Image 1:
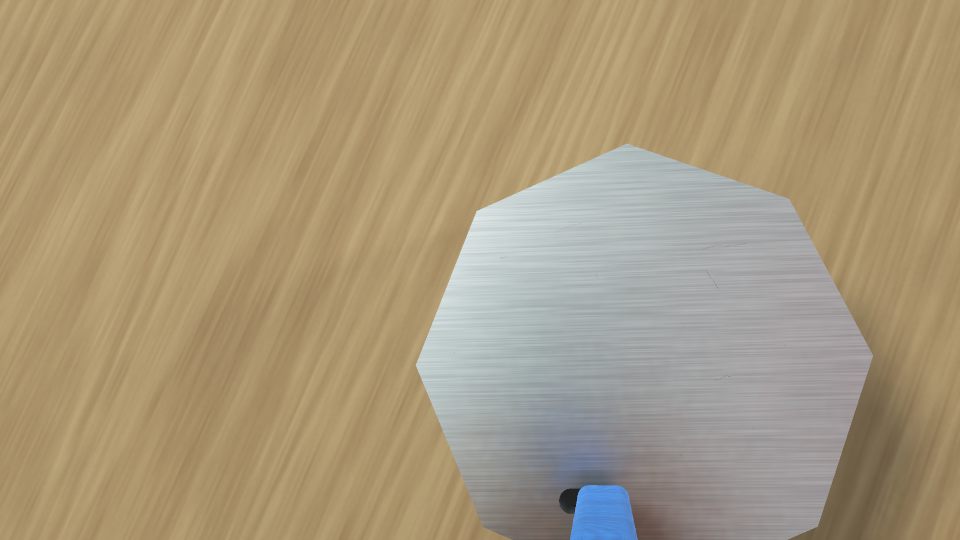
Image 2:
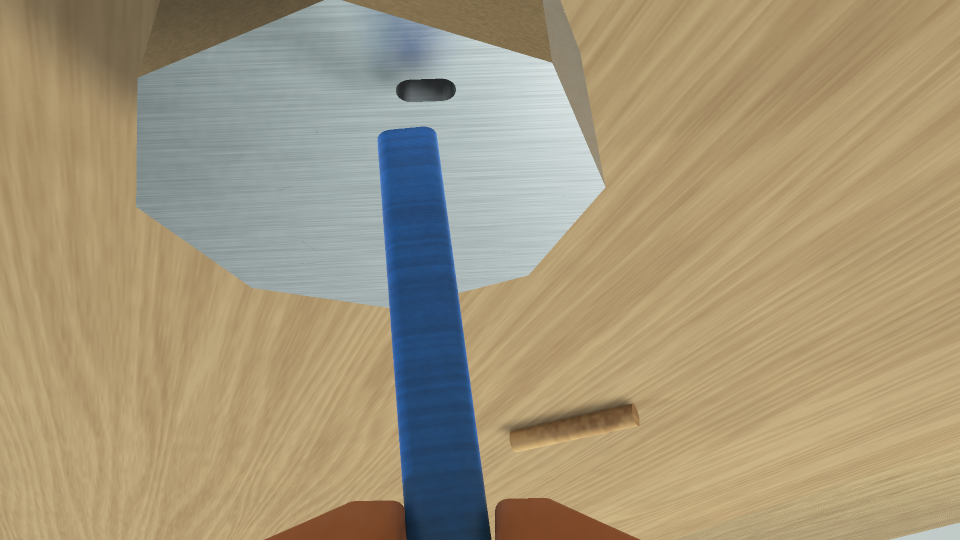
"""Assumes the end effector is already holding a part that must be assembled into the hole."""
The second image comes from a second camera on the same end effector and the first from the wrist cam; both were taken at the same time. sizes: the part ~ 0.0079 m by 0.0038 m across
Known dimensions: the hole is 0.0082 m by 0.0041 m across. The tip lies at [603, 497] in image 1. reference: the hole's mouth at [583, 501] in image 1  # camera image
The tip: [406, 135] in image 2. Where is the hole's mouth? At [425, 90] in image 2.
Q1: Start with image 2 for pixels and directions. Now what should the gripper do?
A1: Swing the part's back end 5° to the left, pivoting on its tip. Shift the part 2.6 mm to the right and 1.9 mm nearer to the camera. Then push it straight in.
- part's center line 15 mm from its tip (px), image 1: [603, 518]
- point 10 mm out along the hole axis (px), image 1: [587, 513]
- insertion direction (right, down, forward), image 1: [0.09, 0.15, 0.99]
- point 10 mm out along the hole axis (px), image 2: [426, 146]
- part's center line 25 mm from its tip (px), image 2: [423, 296]
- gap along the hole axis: 6.4 mm
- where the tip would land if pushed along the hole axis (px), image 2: [406, 100]
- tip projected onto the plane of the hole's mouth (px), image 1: [600, 490]
